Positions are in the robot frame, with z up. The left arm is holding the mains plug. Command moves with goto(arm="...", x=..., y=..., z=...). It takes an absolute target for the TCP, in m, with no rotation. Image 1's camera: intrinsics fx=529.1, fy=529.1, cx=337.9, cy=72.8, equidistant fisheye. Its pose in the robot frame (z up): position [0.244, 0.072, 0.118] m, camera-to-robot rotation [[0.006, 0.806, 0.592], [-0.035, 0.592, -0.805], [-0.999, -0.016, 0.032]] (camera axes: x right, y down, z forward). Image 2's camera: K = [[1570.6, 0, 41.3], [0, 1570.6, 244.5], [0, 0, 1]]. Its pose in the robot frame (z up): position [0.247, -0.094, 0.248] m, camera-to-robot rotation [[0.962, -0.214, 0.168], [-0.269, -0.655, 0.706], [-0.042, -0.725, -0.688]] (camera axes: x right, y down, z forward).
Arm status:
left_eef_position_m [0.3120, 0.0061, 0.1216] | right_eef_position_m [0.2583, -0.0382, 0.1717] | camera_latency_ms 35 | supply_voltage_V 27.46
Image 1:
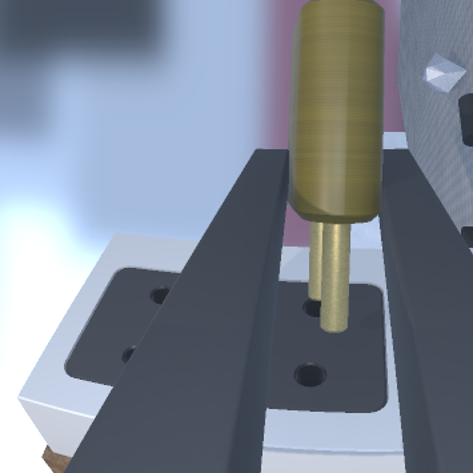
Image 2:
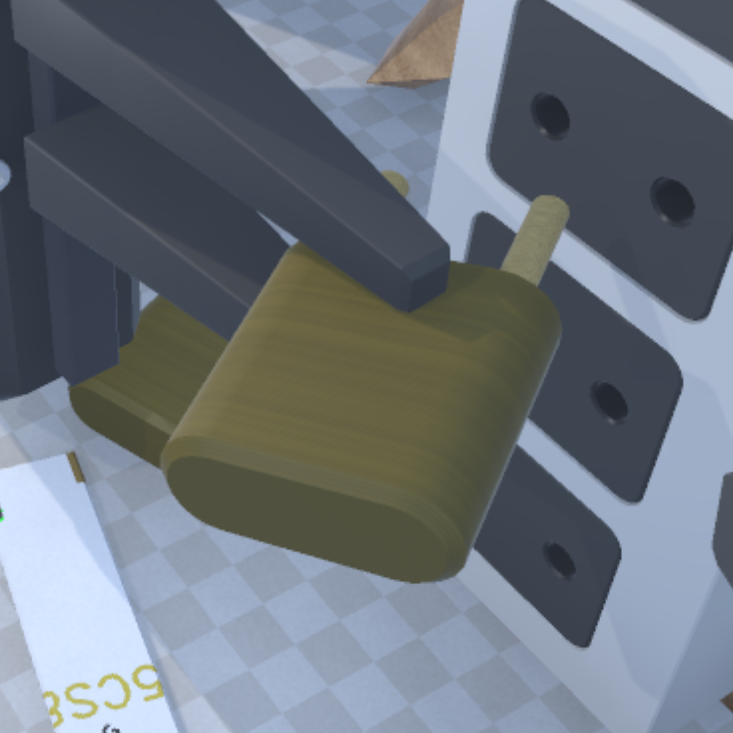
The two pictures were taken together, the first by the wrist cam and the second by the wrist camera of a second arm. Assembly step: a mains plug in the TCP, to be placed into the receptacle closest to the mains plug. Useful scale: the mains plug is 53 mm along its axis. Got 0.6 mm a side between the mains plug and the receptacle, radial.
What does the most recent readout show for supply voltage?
27.46 V
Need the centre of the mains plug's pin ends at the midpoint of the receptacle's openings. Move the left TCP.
goto(arm="left", x=0.3283, y=0.0040, z=0.1246)
